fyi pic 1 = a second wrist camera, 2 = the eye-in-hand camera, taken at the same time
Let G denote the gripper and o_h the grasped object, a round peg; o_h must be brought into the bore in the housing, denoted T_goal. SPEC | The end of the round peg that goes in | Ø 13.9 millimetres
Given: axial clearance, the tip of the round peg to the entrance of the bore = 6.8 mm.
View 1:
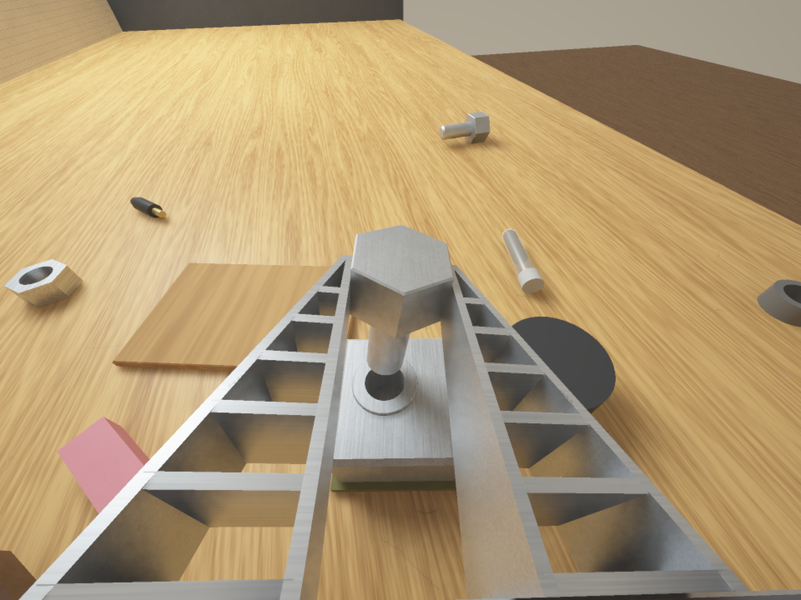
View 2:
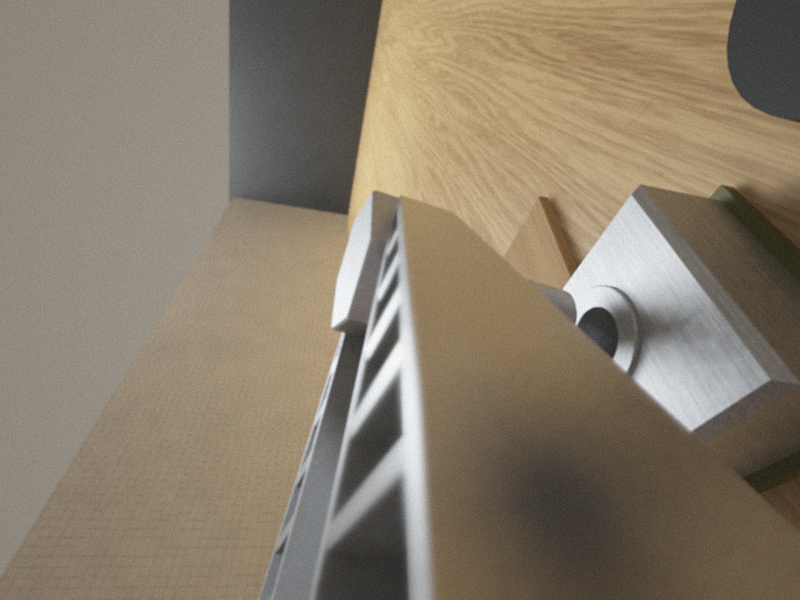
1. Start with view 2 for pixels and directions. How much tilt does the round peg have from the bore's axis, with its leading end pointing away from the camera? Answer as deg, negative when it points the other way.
5

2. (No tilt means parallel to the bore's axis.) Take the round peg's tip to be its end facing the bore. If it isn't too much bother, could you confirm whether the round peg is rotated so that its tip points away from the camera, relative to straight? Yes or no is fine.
Yes

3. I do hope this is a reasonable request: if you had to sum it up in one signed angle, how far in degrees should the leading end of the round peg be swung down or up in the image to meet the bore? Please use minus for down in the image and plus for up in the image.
+7°

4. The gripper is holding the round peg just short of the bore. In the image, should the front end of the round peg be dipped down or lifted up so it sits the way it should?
up

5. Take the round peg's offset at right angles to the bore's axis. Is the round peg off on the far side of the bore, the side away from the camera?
Yes

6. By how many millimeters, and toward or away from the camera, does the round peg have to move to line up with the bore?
3.2 mm toward the camera.

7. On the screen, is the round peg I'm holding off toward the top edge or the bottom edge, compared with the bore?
top

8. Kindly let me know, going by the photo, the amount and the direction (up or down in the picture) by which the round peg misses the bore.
Up, 3.6 mm
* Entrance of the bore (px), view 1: [384, 381]
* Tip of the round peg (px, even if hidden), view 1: [384, 361]
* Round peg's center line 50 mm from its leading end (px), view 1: [402, 259]
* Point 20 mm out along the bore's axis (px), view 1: [382, 353]
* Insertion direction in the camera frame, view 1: [0.01, 0.67, 0.74]
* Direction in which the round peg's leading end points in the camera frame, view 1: [-0.13, 0.69, 0.71]
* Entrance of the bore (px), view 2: [594, 339]
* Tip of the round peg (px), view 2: [561, 320]
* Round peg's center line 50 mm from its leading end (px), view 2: [358, 264]
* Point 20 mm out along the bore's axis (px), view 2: [514, 330]
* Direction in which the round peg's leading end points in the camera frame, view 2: [0.93, 0.24, 0.28]
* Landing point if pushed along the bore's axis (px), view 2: [587, 323]
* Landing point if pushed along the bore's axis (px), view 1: [385, 370]

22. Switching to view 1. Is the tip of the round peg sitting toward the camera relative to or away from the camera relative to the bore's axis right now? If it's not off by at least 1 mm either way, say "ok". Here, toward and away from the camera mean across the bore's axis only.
Away

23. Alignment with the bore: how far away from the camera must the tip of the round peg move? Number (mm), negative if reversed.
-4.8

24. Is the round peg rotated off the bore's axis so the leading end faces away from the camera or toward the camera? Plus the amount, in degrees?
Toward, 1 deg

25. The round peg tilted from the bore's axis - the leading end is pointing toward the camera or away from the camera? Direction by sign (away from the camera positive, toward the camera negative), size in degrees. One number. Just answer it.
-1
